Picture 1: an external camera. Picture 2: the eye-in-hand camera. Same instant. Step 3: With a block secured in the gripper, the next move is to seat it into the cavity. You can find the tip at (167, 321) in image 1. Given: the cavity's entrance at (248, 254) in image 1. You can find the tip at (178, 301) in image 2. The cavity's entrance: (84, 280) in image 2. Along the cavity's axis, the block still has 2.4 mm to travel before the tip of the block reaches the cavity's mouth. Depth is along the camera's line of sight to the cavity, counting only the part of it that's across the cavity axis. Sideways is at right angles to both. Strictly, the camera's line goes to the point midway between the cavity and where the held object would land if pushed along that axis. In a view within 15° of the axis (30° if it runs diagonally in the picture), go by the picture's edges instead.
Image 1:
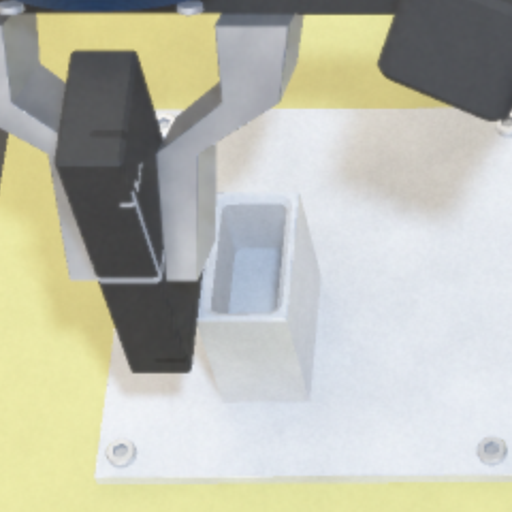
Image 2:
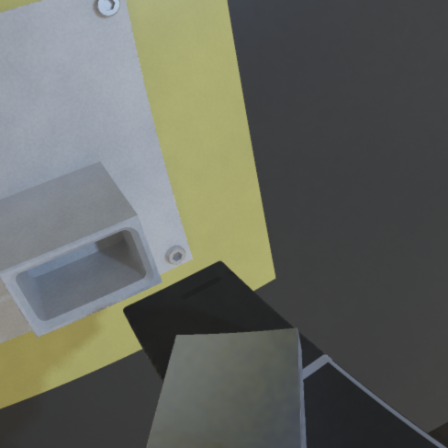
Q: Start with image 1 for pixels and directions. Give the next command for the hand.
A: Shift the block 20.4 mm to the right and 11.7 mm further from the camera. Then guide it straight in.
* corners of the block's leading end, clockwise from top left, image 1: (147, 271), (200, 271), (188, 371), (135, 371)
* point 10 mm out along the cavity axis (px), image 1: (240, 229)
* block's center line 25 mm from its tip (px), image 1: (147, 259)
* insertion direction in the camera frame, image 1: [0.01, 0.54, 0.84]
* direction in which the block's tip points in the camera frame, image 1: [-0.01, 0.53, 0.85]
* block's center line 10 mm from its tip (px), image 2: (197, 325)
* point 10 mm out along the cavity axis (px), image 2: (95, 308)
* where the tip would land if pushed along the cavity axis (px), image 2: (174, 295)
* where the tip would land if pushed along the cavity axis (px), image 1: (169, 326)
